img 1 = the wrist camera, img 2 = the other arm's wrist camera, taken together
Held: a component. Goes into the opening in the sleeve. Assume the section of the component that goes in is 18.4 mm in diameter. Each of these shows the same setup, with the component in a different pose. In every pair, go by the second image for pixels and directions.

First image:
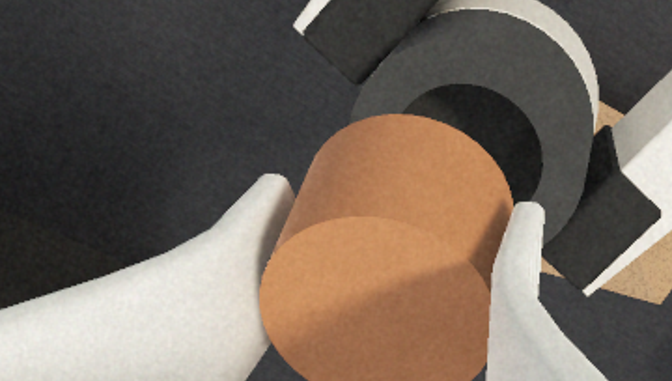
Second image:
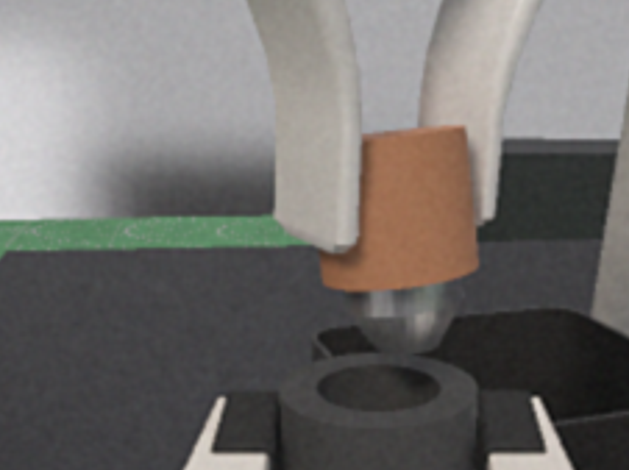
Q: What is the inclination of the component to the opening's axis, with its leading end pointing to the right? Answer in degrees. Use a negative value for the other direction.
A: 6.5
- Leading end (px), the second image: [408, 345]
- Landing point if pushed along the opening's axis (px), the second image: [407, 383]

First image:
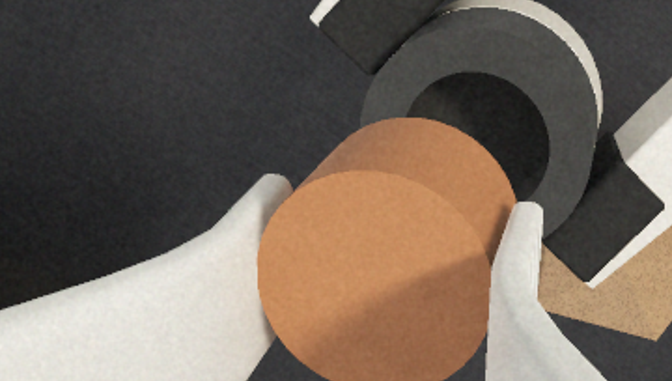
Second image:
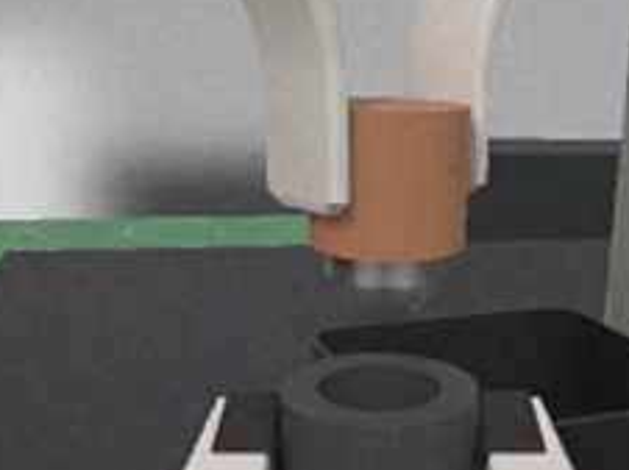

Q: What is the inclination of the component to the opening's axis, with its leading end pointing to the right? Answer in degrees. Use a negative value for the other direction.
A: -1.4
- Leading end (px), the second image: [384, 314]
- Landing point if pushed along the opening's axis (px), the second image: [383, 376]

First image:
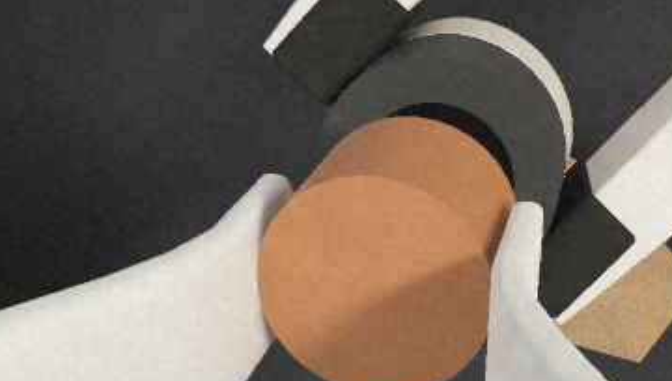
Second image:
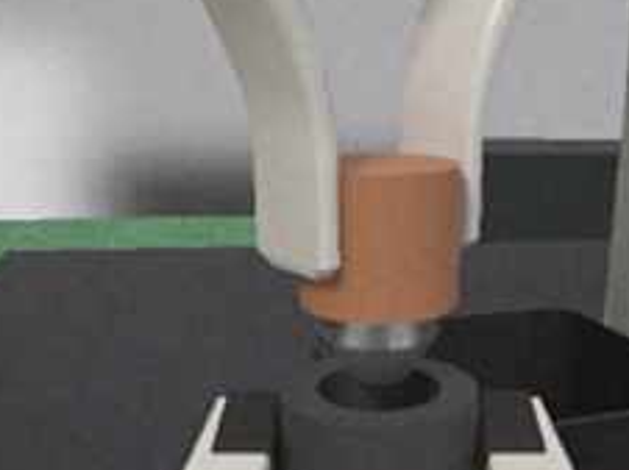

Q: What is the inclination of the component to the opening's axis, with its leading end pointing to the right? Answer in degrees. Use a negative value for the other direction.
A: 0.0
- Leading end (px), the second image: [378, 372]
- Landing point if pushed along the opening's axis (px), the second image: [378, 386]
